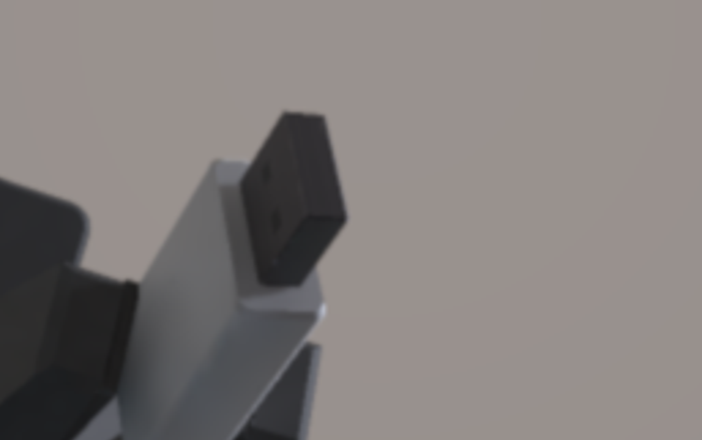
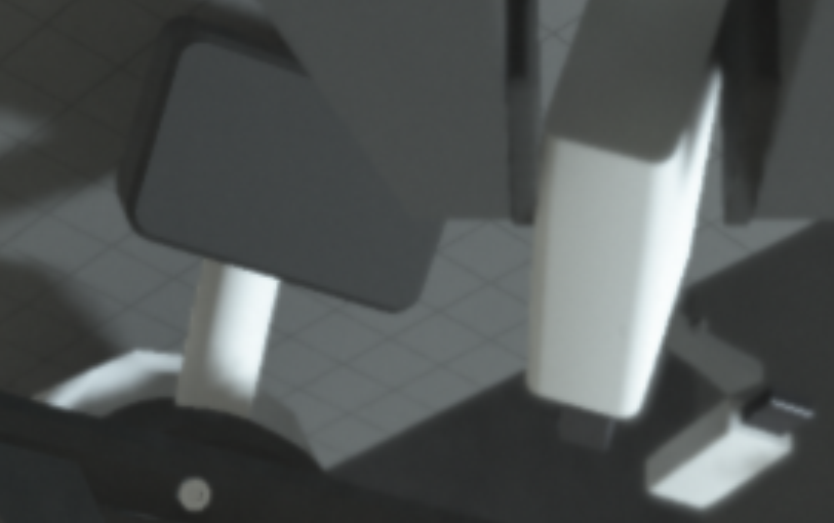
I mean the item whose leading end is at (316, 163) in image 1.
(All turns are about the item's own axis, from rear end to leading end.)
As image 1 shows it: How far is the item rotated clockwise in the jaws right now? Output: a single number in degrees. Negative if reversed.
-16
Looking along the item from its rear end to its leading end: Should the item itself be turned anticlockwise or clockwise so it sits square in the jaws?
Anticlockwise
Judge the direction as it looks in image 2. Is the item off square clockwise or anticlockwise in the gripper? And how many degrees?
Clockwise, 16°
